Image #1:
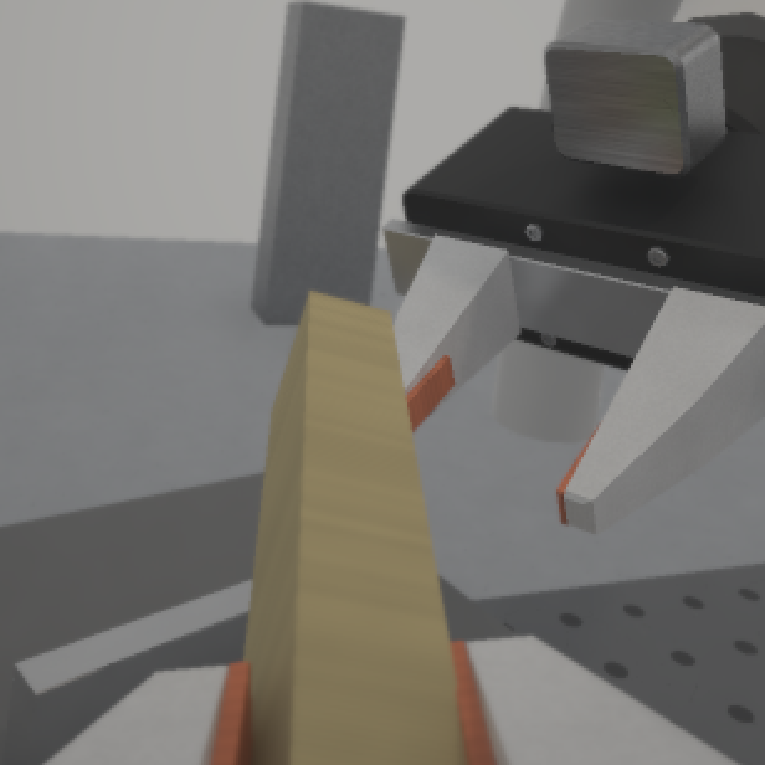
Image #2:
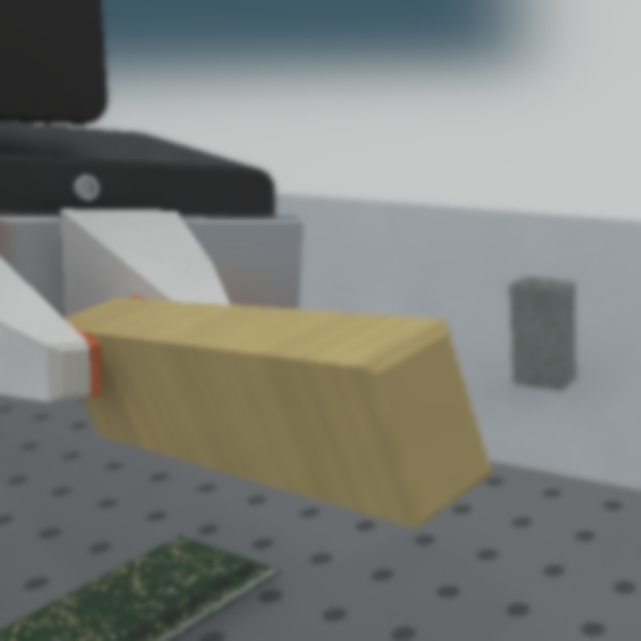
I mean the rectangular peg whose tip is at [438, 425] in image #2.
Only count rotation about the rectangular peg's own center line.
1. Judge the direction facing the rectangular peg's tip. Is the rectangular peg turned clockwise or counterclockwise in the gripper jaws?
Counterclockwise
